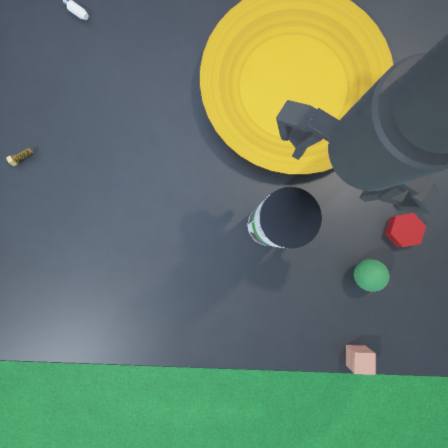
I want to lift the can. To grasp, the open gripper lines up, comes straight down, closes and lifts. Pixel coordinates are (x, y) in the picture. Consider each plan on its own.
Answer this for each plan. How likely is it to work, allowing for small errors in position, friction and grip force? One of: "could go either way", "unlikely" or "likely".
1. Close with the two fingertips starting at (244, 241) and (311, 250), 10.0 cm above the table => unlikely
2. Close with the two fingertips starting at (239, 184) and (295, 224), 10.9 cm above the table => unlikely
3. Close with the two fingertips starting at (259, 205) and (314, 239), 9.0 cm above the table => could go either way
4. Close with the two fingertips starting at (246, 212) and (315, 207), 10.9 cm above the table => likely
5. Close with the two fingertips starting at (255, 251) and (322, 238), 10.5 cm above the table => unlikely
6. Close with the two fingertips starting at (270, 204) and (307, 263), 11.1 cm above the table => unlikely
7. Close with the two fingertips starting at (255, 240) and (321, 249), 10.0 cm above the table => unlikely
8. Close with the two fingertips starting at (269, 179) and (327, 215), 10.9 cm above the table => unlikely
